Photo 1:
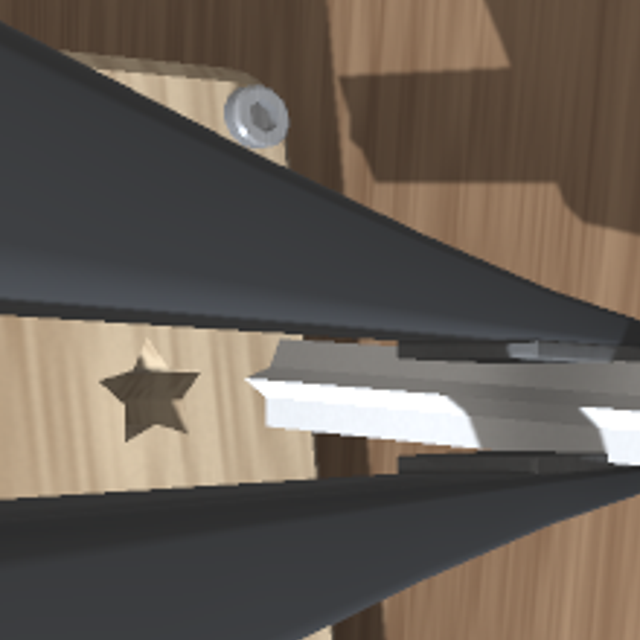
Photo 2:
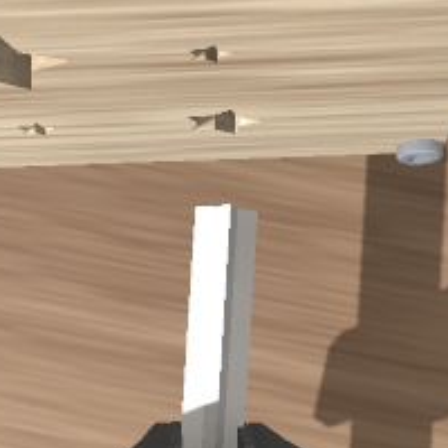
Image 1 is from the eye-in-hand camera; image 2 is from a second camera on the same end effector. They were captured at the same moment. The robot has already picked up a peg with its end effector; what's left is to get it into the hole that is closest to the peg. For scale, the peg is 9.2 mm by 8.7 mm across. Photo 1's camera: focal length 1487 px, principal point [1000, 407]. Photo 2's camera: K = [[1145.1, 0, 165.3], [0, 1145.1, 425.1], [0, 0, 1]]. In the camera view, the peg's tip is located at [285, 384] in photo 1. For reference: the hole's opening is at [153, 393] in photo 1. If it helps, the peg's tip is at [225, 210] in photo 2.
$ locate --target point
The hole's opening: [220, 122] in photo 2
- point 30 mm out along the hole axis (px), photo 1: [350, 390]
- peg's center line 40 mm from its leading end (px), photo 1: [575, 409]
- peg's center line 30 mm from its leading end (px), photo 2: [212, 413]
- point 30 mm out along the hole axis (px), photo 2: [222, 333]
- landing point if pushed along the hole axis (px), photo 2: [224, 138]
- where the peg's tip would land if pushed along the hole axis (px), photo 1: [219, 385]

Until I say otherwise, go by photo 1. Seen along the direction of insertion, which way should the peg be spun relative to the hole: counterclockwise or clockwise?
It should be spun clockwise.

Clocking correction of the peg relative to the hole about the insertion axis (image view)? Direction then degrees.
CW 5.5 deg

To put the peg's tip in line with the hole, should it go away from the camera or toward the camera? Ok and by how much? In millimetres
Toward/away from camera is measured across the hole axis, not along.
toward, 7 mm

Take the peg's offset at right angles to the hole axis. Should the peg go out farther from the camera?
No

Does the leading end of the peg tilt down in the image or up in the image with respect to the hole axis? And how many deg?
up, 4.0°

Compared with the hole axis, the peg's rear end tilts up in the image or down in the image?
down

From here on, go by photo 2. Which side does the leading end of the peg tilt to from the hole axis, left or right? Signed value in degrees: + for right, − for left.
+4.0
